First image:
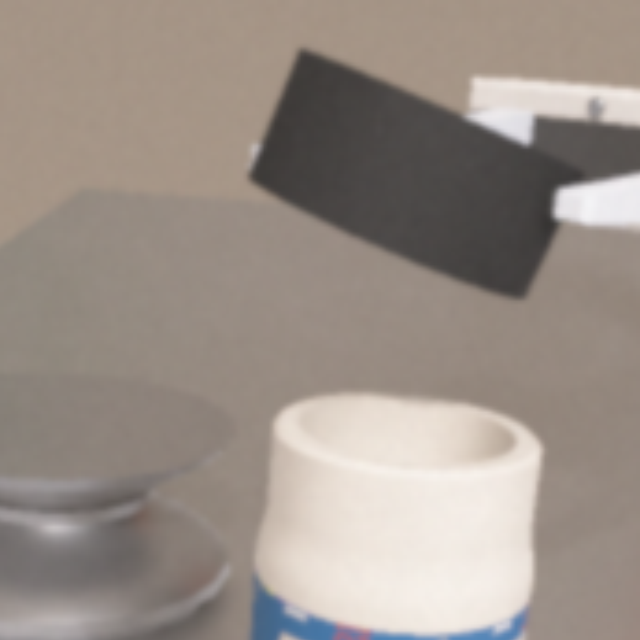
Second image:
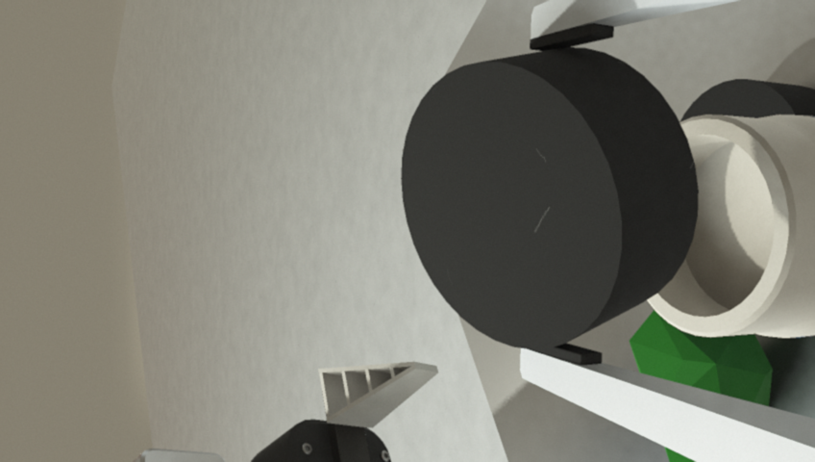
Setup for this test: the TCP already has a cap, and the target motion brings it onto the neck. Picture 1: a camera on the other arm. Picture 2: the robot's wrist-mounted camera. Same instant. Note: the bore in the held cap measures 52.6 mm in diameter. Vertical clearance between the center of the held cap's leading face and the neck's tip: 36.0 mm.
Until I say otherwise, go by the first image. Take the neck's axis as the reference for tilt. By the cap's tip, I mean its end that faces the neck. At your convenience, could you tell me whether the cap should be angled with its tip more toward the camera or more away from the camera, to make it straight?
Away
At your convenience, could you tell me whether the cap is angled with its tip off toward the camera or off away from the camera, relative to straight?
Toward
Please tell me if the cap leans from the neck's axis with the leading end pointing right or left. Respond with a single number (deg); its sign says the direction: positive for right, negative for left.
-19
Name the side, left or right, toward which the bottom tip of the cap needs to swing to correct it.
right
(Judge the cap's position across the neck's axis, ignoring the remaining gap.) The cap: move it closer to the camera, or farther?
Closer
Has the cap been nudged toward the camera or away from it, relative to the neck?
Away from it
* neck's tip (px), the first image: (407, 428)
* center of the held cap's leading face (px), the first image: (386, 236)
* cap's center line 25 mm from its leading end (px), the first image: (441, 111)
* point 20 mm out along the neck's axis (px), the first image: (417, 328)
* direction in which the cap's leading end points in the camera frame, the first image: [-0.39, 0.89, 0.25]
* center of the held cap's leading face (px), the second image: (577, 182)
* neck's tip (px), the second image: (697, 225)
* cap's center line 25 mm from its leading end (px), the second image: (498, 209)
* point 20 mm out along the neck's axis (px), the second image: (632, 225)
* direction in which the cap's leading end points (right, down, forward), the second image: [0.74, -0.24, 0.63]
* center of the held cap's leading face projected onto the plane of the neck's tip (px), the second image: (699, 187)
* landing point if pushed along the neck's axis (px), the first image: (369, 418)
